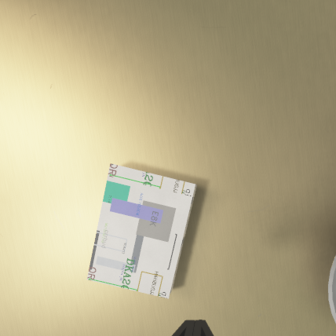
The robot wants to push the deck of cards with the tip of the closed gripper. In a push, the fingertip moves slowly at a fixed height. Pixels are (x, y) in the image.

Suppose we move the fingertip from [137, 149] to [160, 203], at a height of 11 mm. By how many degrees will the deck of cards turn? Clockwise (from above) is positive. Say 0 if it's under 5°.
11
